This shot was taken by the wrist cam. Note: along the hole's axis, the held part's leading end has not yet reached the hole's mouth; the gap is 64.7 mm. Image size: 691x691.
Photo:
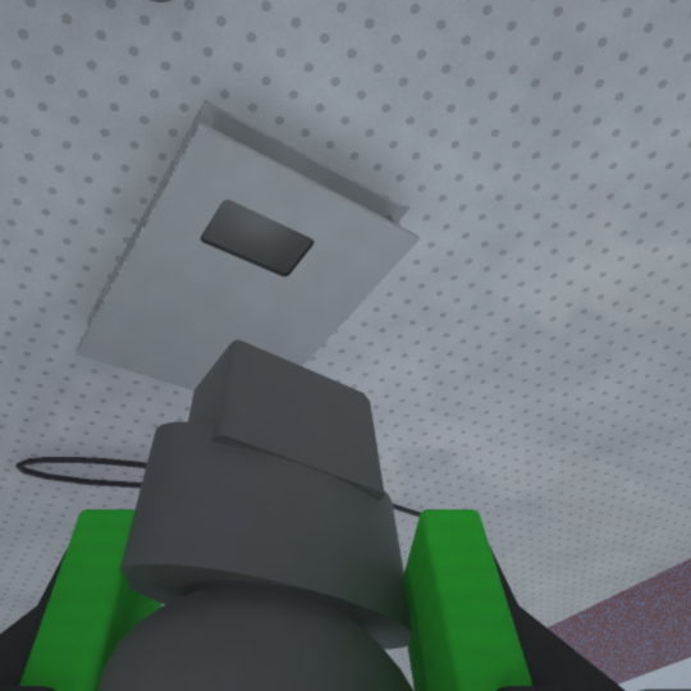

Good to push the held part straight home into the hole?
Not yet. Tilt the held part's rear end 4° to the right and 2° further from the camera, pivoting on its leading end. Shift the held part 4.8 mm to the left and 11.5 mm further from the camera. Then guide it straight in.

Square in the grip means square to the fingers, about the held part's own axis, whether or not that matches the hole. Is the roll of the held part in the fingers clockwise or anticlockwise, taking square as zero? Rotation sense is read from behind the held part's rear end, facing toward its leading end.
clockwise

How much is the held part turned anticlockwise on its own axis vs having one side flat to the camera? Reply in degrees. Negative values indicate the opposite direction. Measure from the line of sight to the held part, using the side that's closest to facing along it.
-31
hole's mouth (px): (257, 240)
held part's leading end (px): (283, 390)
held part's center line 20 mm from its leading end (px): (281, 492)
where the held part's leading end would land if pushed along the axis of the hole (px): (272, 209)
